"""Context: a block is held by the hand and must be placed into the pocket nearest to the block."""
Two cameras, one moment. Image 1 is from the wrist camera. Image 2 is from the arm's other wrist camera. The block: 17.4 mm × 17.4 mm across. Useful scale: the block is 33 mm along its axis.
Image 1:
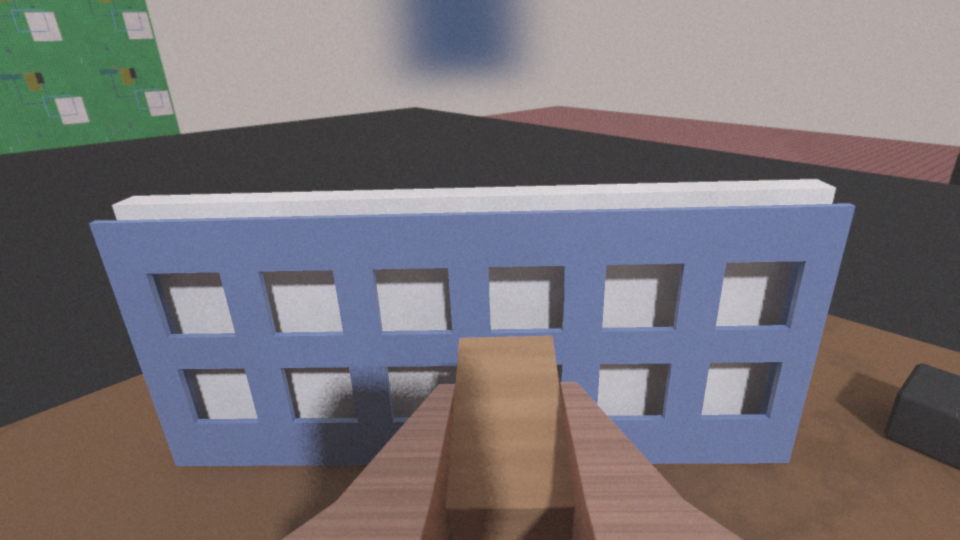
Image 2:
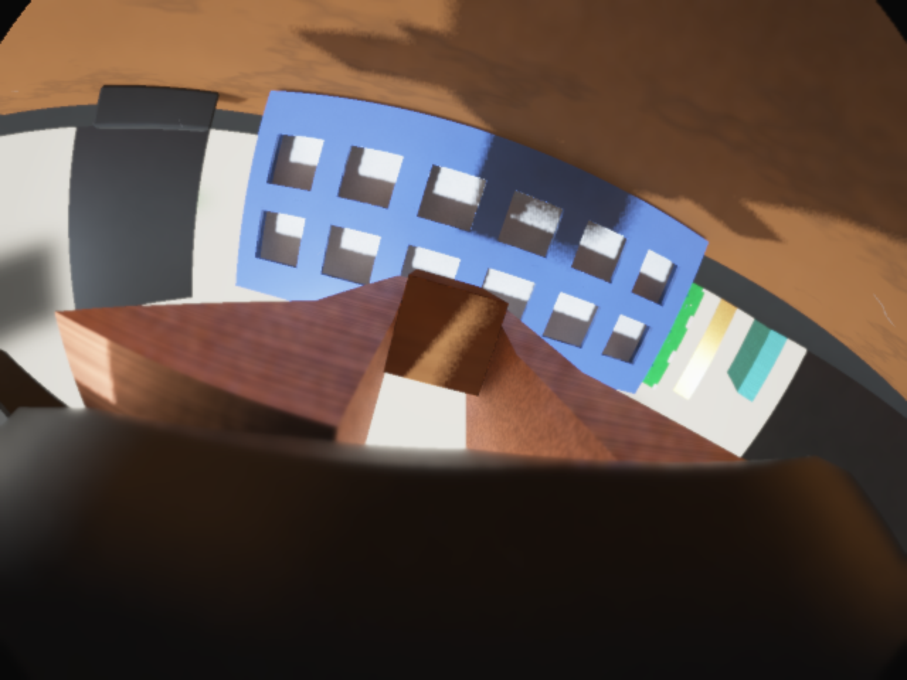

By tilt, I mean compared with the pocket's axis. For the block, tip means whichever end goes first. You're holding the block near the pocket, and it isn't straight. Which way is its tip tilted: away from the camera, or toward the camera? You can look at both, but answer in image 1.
toward
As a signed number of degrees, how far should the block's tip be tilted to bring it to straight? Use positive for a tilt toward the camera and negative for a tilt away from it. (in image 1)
-12°
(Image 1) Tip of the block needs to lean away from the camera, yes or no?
Yes
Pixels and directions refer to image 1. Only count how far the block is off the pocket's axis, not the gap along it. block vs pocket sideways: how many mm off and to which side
5 mm, left
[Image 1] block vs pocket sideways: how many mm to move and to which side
5 mm, right
